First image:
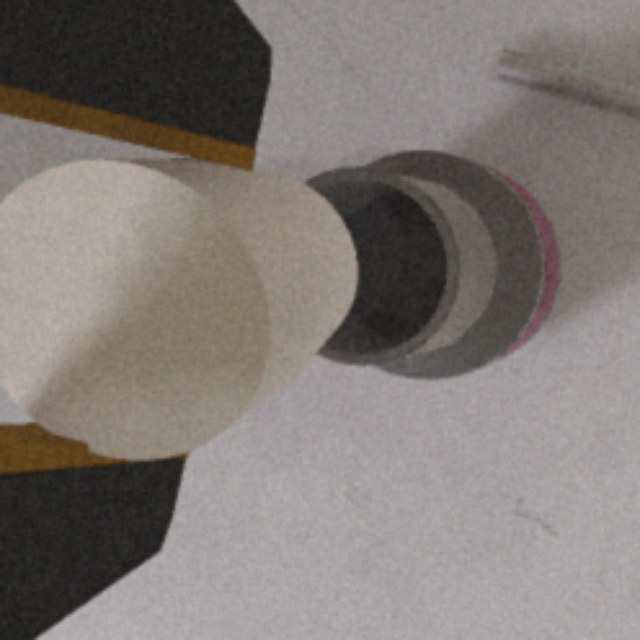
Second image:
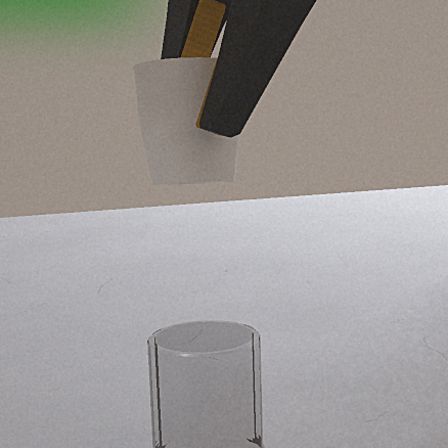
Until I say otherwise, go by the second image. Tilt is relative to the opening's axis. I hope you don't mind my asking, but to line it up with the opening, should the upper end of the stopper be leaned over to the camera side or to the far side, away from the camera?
Camera side
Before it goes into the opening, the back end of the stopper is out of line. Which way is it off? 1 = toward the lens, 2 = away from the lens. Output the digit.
2
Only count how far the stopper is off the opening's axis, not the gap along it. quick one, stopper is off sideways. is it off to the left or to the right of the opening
to the left
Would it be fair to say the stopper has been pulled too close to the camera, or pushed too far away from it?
pulled
